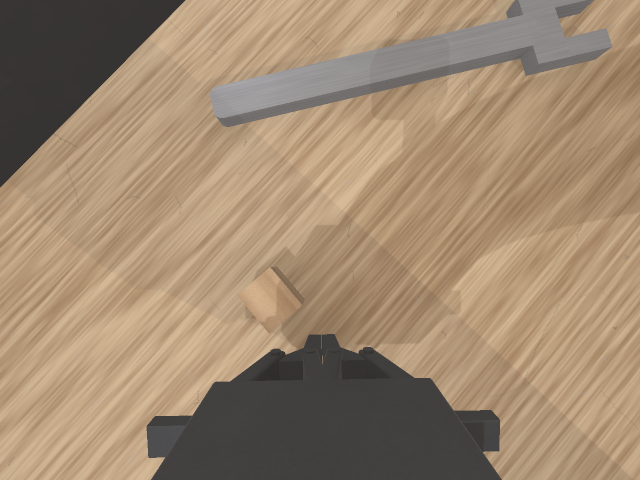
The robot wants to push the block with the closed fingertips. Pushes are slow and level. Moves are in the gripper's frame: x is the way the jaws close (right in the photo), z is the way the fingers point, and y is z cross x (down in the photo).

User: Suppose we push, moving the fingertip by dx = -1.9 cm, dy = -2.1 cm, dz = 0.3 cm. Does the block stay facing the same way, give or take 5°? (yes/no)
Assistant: yes

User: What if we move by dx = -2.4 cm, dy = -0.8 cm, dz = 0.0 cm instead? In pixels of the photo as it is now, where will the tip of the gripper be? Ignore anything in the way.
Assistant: (274, 337)

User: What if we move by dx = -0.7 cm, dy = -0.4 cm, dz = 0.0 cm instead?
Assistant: (308, 344)

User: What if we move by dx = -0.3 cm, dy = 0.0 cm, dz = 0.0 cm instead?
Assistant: (316, 351)

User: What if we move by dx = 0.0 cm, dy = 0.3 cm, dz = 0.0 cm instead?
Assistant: (322, 357)
